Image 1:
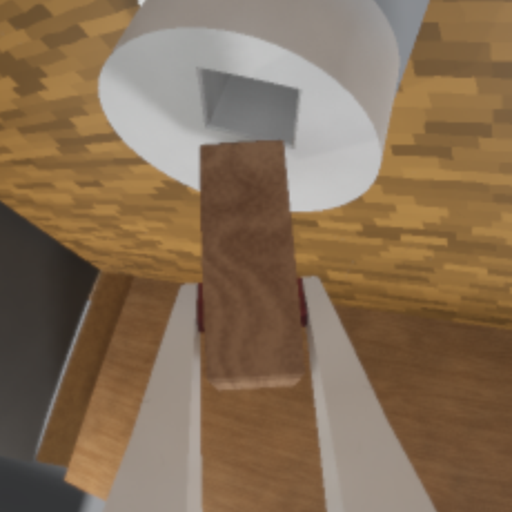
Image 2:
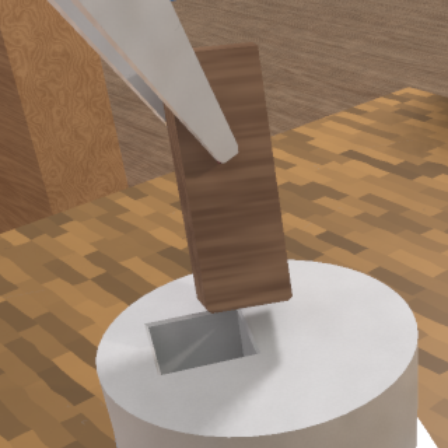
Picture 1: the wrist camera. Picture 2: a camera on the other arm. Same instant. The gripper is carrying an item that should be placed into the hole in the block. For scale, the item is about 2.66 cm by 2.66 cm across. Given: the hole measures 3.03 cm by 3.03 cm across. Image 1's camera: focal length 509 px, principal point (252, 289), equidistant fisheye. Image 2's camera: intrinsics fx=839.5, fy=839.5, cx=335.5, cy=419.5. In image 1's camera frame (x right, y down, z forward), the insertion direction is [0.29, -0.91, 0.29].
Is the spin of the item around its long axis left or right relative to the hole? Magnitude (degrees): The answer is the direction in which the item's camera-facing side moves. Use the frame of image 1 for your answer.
0°

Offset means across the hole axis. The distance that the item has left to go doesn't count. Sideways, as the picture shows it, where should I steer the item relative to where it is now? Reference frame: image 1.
Further left

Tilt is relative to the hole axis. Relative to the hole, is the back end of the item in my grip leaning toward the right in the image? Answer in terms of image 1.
Yes

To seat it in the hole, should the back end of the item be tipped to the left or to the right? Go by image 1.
left

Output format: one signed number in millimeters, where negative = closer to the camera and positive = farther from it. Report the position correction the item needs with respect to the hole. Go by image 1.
-15.2

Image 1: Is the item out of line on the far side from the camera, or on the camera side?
On the far side from the camera, 15.2 mm.

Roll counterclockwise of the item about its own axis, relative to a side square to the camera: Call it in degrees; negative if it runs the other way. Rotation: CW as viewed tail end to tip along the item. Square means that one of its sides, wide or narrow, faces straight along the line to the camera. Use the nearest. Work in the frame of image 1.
0
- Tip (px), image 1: (242, 160)
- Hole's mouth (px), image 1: (248, 110)
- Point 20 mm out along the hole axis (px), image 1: (229, 160)
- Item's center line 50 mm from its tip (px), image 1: (251, 305)
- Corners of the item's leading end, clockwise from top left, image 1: (203, 144), (279, 139), (276, 175), (209, 179)
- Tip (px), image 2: (243, 301)
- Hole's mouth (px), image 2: (200, 338)
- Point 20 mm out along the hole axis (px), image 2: (190, 283)
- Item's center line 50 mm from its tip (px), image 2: (218, 138)
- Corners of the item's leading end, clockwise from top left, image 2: (201, 302), (272, 290), (288, 300), (211, 313)
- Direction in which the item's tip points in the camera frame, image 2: [0.12, 0.94, 0.31]
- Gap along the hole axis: 9.7 mm
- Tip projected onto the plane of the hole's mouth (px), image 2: (247, 327)
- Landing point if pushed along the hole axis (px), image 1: (250, 137)
